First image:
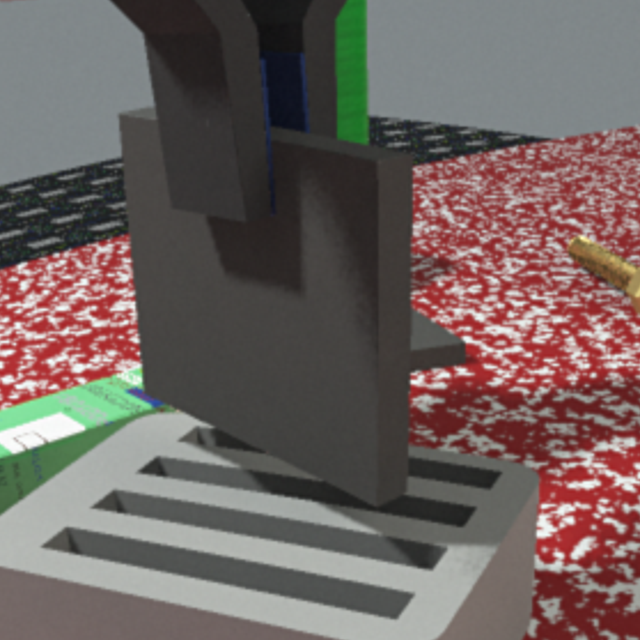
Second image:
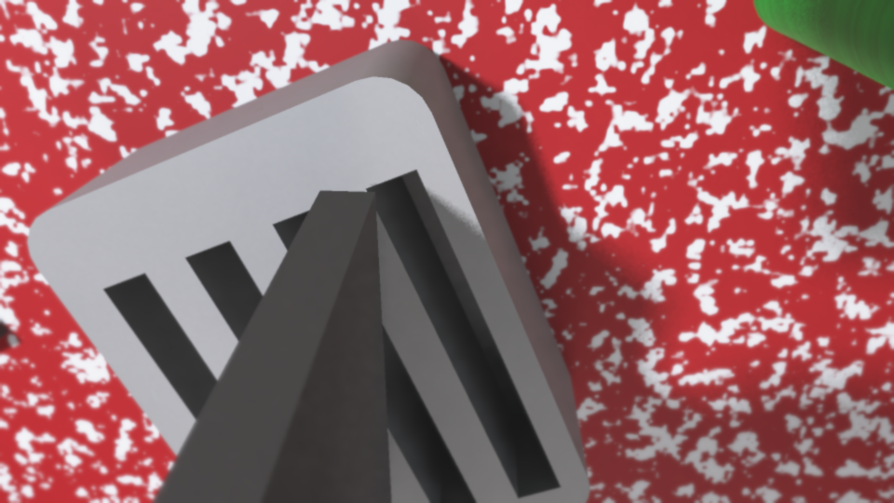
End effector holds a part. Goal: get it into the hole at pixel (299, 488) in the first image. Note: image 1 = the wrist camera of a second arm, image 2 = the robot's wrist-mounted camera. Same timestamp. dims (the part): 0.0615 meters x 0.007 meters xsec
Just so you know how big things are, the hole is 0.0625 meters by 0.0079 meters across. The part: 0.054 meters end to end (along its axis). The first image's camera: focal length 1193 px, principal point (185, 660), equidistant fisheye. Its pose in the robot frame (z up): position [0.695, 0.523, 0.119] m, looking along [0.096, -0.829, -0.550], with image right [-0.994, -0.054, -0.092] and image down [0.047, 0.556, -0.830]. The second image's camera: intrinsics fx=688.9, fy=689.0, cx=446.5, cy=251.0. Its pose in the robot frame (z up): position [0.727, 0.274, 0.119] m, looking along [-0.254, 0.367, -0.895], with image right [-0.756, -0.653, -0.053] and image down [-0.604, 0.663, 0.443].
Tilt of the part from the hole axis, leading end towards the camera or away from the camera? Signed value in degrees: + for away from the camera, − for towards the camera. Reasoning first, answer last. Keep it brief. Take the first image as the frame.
If it were straight, the part would be seen about 67° from end-on
It's seen about 64° from end-on
Its back end leans 67 - 64 = 3° towards the camera, so its leading end points away from the camera
=> 3

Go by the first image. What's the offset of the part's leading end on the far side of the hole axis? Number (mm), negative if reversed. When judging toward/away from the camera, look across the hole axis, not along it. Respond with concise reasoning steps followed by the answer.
The first image: leading end at (263, 438), hole at (299, 488)
The second image: leading end at (362, 381), hole at (386, 380)
Let g be the gap along the axis, d the offset away from the first image's camera, and s the offset to the right in the first image
s ≈ -5.6 mm
In the first image it looks 8.9 mm out along the axis: 0.9 g + 0.43 d + 0.01 s = 8.9
In the second image it looks 0.9 mm out along the axis: 0.61 g - 0.7 d + 0.37 s = 0.9
Solving: g = 8.5 mm, d = 3.1 mm
=> 3.1

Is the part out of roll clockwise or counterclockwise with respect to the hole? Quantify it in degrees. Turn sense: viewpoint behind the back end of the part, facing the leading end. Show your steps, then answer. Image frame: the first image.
Across its leading end, its midline runs from (248, 444) to (278, 432)
Matched to the hole, that would run from (254, 446) to (272, 430)
So it's rolled about 23° clockwise
=> clockwise, 23°

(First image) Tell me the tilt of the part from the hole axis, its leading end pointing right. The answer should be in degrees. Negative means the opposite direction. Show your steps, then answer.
Leading end at (263, 438)
30 mm back along its center line: (256, 273)
If it were straight, that would be at (251, 271)
The difference has a component of 5.1 px right
At about 6.16 px/mm, that's 5.1 / 6.16 = 0.8 mm
Its back end leans asin(0.8 / 30) = 2° that way, so its leading end points left
=> -2
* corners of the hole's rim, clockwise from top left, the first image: (135, 472), (157, 455), (477, 507), (463, 527)
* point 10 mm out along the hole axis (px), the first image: (296, 435)
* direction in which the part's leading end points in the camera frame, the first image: [0.07, 0.80, 0.59]
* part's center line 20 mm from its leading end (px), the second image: (334, 489)
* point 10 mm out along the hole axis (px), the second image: (377, 421)
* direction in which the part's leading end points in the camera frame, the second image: [0.06, -0.49, 0.87]
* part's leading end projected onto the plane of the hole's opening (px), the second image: (370, 349)
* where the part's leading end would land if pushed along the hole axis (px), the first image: (266, 482)

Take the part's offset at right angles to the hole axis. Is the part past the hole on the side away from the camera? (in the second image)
No
